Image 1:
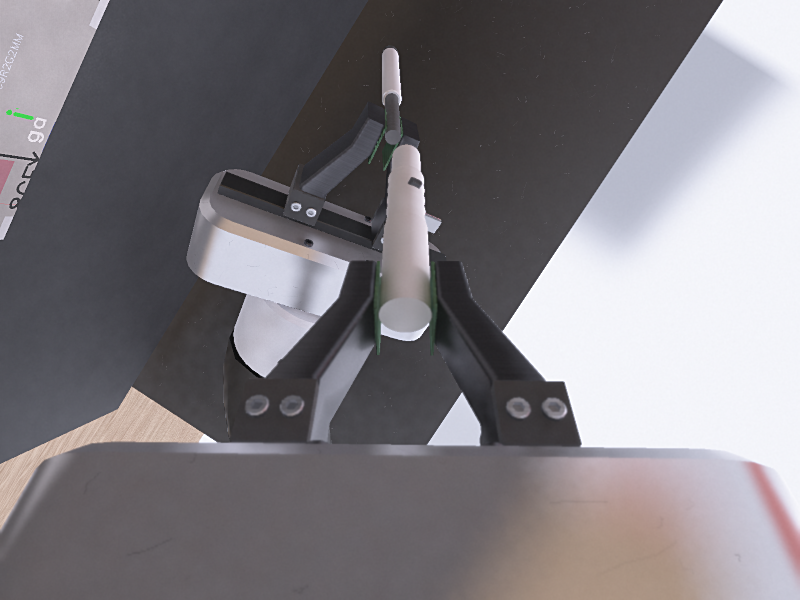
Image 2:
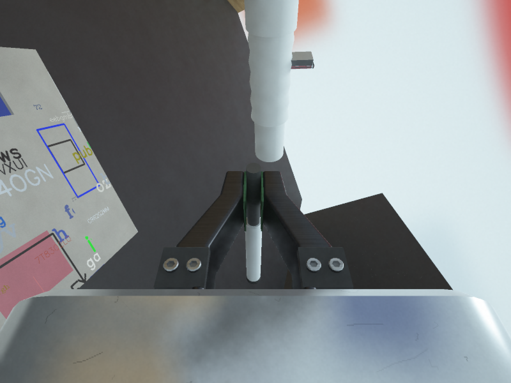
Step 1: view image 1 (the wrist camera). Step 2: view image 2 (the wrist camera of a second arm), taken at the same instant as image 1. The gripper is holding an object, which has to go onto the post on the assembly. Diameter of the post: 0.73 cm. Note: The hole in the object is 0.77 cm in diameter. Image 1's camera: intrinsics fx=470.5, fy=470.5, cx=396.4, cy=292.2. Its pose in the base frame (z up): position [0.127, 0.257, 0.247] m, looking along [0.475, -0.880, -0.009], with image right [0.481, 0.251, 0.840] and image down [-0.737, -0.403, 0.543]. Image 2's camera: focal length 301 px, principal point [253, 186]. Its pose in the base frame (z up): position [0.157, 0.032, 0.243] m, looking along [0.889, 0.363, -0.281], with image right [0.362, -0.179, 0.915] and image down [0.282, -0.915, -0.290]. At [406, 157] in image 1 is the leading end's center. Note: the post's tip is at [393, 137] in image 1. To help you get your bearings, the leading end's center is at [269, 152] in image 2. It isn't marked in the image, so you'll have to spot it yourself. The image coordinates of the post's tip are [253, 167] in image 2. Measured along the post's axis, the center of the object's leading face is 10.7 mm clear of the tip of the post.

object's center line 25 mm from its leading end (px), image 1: [405, 187]
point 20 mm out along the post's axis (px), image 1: [393, 158]
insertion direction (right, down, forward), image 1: [-0.02, -0.70, 0.72]
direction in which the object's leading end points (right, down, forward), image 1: [0.02, -0.71, 0.71]
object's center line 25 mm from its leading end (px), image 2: [269, 105]
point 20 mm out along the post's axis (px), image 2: [253, 134]
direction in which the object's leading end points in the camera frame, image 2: [0.03, 0.66, 0.75]
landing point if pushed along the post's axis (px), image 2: [268, 169]
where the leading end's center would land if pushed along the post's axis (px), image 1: [405, 146]

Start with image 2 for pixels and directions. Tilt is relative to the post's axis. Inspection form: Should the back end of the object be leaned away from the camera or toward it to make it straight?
The back end should be leaned 2° away from the camera.

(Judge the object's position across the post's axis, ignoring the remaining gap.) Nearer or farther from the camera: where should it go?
farther

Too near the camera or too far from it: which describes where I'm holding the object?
Too near the camera.

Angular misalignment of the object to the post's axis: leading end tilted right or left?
right

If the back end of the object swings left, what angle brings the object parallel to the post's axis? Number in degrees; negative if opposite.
-2
